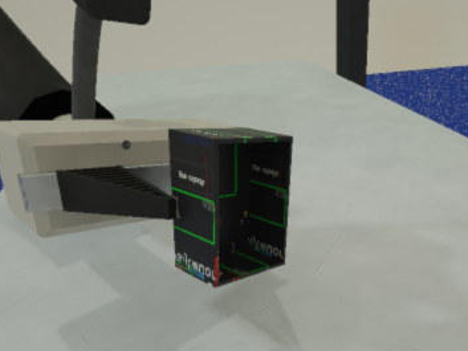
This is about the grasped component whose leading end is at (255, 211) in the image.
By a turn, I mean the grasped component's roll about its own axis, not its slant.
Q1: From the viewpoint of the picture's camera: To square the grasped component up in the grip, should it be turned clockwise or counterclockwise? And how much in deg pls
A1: counterclockwise, 1 degree

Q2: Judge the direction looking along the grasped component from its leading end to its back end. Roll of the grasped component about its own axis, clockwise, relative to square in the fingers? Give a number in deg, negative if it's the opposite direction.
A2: +1
